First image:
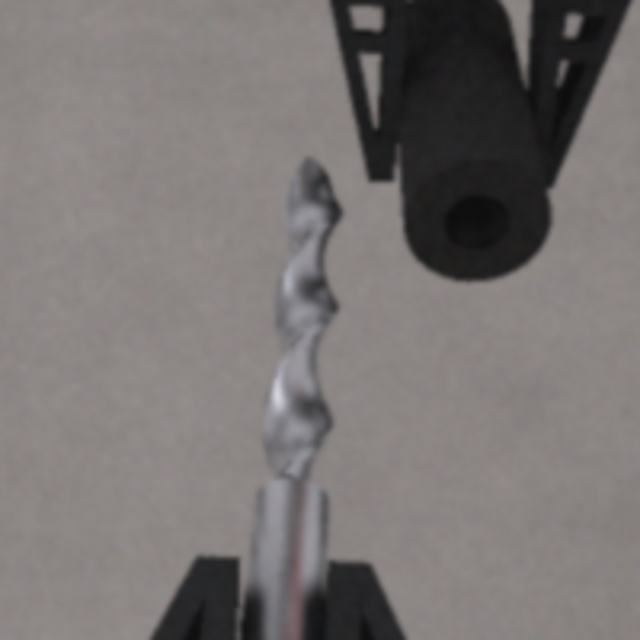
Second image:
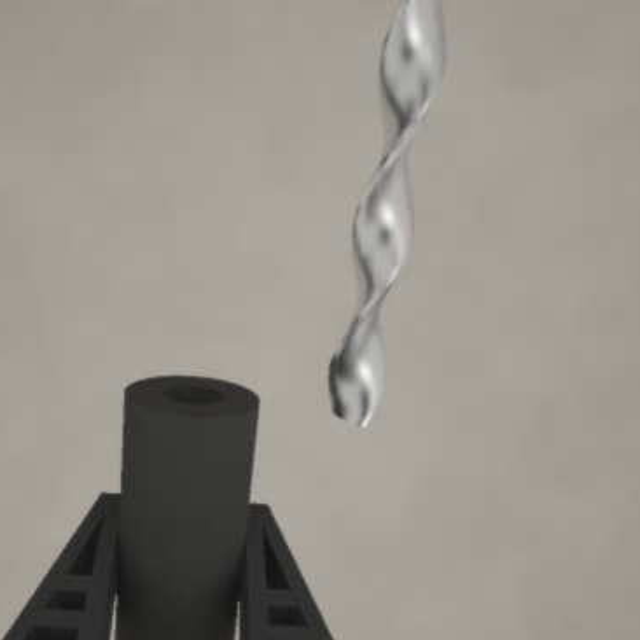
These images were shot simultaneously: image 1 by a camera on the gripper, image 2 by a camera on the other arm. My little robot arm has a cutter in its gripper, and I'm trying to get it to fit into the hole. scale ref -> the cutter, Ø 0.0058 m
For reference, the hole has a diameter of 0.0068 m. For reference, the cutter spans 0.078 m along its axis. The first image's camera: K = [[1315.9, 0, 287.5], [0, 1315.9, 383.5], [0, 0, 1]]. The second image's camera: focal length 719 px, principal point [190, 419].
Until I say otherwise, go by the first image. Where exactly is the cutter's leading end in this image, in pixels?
[316, 180]
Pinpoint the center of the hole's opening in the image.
[477, 223]
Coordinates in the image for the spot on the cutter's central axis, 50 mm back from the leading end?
[287, 570]
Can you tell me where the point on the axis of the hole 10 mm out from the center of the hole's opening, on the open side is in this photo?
[485, 282]
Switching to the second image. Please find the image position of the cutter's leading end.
[348, 416]
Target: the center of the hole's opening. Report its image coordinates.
[192, 394]
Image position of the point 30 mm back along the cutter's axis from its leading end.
[404, 106]
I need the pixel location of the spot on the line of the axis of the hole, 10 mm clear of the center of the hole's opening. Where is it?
[198, 304]
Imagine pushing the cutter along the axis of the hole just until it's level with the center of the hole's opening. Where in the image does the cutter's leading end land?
[348, 418]
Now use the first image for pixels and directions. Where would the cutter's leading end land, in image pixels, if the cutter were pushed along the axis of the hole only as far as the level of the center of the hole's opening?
[316, 179]
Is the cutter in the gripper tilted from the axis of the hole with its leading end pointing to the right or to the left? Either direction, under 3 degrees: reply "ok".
ok
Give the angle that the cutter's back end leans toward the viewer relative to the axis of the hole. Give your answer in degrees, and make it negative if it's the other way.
0
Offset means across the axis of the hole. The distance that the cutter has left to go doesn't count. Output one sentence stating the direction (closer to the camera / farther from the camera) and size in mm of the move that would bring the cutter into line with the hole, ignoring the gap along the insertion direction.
Move it 6.6 mm farther from the camera.
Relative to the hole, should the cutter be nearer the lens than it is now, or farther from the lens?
Farther
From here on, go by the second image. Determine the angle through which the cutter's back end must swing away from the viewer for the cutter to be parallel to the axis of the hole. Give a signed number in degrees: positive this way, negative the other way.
-1
